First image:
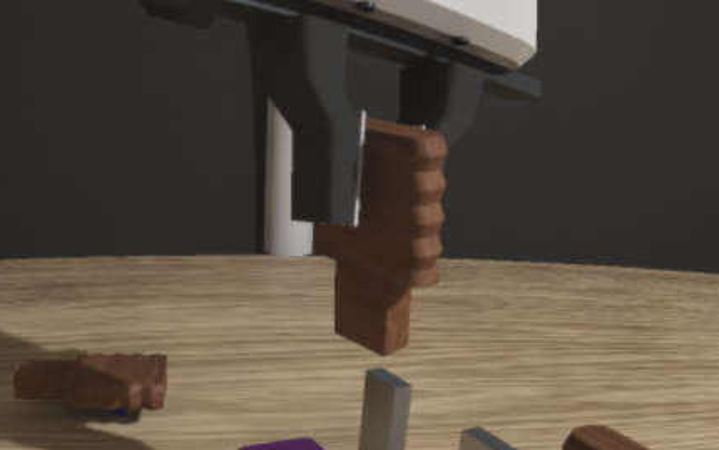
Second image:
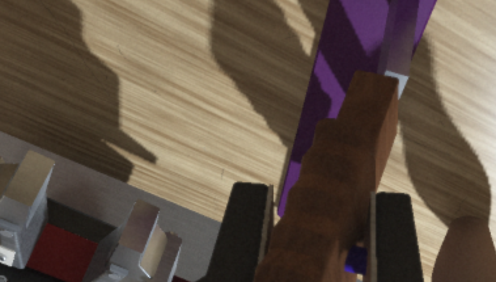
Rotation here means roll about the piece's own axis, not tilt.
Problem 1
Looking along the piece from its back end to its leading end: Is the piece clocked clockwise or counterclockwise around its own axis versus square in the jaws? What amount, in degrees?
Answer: counterclockwise, 7°
